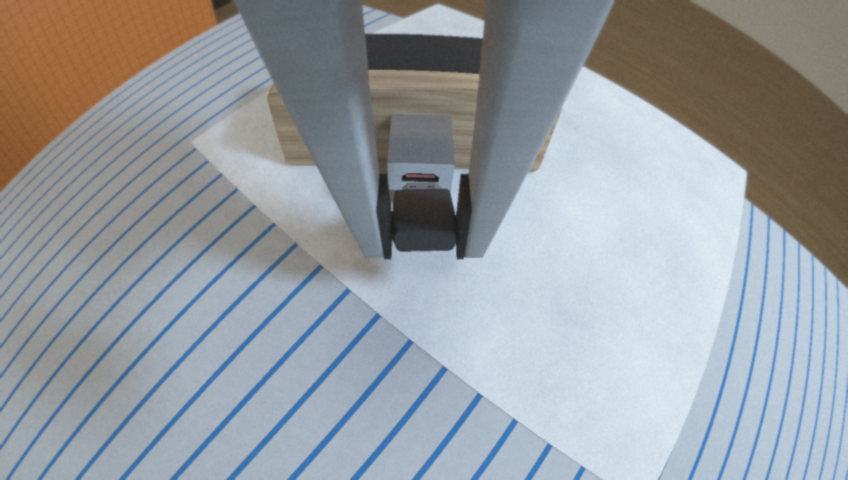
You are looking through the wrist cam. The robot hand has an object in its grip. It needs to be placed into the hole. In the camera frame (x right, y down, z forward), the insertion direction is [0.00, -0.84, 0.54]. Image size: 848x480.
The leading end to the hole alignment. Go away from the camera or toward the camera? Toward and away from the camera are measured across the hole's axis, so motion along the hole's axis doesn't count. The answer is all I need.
Away
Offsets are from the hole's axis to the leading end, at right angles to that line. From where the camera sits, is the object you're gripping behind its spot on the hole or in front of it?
In front
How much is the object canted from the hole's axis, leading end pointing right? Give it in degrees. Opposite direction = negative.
-2
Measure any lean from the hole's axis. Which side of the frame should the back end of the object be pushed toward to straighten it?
Left
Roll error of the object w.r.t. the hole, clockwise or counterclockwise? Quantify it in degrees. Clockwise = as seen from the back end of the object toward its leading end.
Counterclockwise, 3 degrees
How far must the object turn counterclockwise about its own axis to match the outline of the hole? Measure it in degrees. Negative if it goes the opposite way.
-3
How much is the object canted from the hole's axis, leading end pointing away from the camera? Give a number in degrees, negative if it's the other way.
27
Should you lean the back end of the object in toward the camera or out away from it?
away
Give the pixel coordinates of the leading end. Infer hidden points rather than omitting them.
[421, 187]
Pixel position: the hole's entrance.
[420, 177]
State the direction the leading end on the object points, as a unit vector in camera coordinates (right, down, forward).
[-0.03, -0.51, 0.86]
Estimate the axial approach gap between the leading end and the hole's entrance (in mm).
9.1 mm
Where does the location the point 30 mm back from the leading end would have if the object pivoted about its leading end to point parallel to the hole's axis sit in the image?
[421, 260]
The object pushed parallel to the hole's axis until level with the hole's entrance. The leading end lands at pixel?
[421, 169]
